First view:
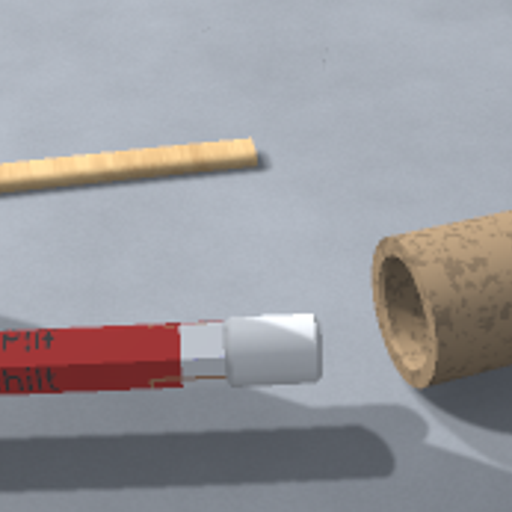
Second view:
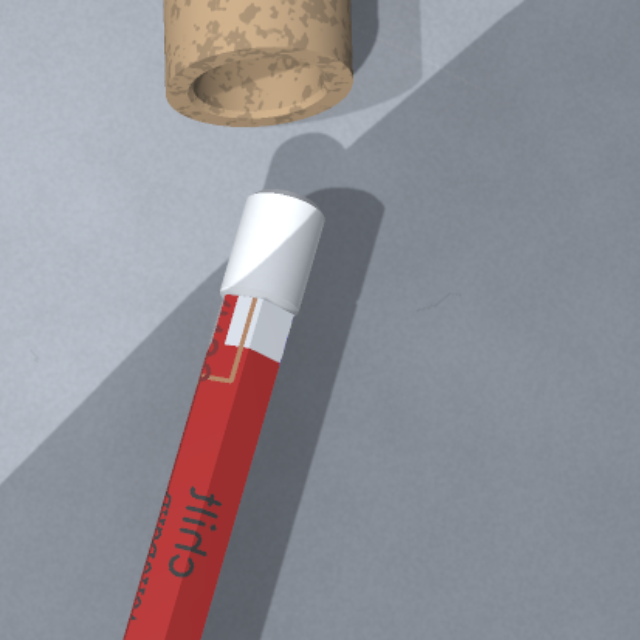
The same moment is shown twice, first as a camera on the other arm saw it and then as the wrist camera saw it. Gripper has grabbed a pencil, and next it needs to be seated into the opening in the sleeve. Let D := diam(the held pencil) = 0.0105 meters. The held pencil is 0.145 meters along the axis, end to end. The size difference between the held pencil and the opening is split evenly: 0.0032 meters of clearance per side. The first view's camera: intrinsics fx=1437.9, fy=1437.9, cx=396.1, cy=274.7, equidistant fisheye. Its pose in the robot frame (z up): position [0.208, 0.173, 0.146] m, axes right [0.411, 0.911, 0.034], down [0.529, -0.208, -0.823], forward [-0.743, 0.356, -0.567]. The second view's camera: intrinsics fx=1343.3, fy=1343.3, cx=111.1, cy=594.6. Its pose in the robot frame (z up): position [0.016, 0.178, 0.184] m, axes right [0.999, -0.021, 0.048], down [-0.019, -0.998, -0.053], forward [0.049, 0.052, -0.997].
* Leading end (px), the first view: [321, 347]
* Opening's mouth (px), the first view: [402, 313]
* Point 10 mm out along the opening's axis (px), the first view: [343, 327]
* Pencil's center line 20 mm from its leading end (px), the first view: [188, 354]
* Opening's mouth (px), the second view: [258, 89]
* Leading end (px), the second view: [287, 203]
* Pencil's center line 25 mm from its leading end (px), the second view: [234, 386]
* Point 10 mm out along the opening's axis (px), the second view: [260, 165]
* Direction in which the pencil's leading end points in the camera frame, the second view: [0.28, -0.96, 0.06]
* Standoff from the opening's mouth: 15.0 mm
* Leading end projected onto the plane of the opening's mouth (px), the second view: [284, 90]
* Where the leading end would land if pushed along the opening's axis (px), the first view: [411, 326]
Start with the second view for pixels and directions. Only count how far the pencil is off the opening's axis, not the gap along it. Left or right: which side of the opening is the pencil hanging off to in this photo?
right
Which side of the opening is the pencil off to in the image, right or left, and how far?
Right, 3.3 mm
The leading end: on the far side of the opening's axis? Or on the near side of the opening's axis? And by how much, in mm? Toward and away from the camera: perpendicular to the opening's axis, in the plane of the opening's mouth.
0.8 mm to the far side
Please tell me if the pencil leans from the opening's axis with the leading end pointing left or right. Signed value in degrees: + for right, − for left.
+17
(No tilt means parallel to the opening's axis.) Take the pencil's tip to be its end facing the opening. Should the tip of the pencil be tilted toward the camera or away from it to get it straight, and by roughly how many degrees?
Toward the camera, 3°
